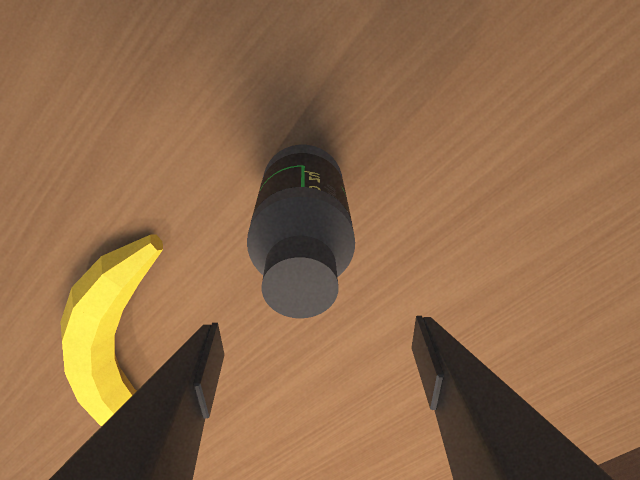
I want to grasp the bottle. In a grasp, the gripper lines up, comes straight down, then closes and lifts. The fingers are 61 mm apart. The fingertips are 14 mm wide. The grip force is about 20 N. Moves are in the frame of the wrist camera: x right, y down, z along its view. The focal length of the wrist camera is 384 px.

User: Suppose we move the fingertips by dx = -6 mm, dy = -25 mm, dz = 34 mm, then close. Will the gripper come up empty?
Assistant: No.

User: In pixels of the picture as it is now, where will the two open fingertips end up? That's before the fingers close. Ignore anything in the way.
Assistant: [228, 256] and [378, 251]

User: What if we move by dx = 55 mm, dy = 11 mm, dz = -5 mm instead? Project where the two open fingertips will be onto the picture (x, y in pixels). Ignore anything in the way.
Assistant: [397, 378] and [596, 371]

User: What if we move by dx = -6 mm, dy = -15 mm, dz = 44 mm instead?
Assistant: [232, 276] and [374, 272]

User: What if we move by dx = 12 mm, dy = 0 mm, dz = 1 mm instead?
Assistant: [261, 337] and [450, 331]

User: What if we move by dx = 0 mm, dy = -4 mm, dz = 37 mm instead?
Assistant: [244, 305] and [391, 300]
